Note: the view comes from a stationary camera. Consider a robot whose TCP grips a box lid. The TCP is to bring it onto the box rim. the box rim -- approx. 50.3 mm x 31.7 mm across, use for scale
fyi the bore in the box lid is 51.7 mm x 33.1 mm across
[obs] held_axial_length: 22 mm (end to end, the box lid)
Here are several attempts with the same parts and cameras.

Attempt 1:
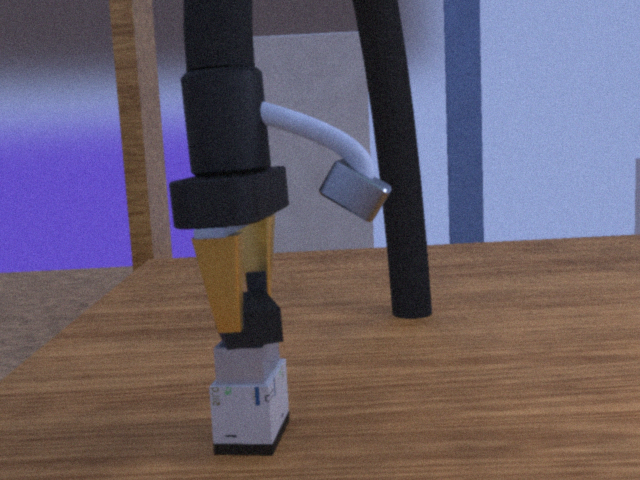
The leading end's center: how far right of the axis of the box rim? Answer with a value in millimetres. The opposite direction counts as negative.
0.9
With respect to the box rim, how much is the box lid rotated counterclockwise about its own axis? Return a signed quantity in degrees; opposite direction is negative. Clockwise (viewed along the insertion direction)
24
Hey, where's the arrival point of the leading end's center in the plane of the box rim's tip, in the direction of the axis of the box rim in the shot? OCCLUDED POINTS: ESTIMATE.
[248, 339]
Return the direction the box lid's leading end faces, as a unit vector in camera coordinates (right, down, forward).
[0.08, 0.98, 0.18]
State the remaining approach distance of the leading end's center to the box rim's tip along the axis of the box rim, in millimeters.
3.4 mm

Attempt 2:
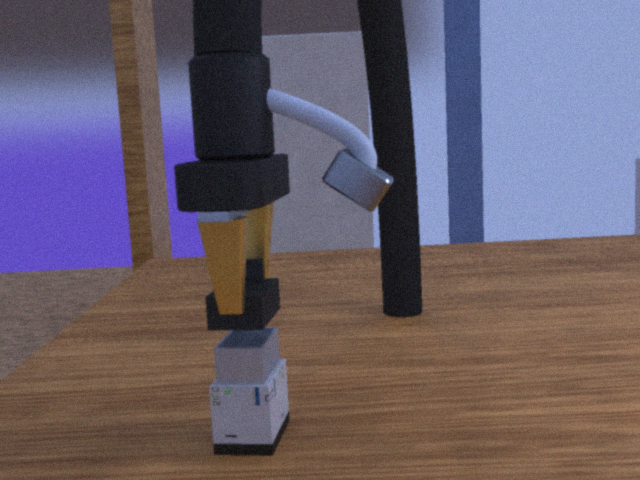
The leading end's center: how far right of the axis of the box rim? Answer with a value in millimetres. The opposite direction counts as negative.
0.0
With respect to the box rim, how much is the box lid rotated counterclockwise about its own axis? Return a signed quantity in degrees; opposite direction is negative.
0
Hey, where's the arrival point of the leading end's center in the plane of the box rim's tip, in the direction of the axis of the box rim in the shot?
[247, 337]
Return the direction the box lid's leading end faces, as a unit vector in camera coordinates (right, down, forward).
[0.05, 0.99, 0.15]
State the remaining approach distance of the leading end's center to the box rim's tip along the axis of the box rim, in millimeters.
12.4 mm

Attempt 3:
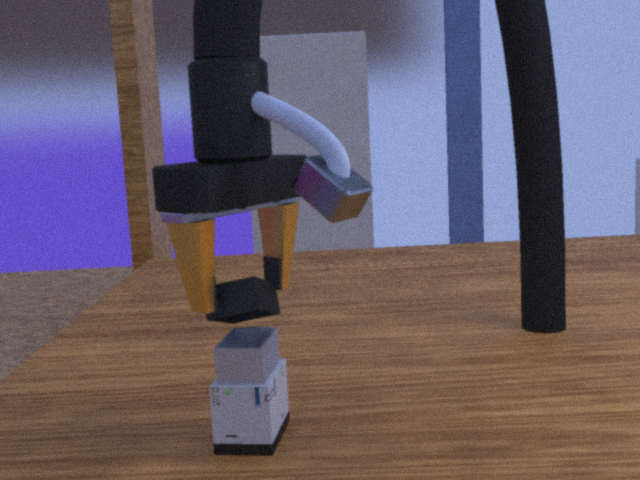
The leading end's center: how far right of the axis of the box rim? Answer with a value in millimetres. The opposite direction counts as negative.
-0.2
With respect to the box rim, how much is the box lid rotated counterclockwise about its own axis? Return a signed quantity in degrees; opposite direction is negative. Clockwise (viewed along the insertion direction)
-1
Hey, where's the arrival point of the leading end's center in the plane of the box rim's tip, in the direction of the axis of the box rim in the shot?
[246, 333]
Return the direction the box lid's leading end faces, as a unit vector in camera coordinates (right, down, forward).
[0.19, 0.97, -0.18]
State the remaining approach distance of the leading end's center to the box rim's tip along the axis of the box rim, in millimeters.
11.7 mm
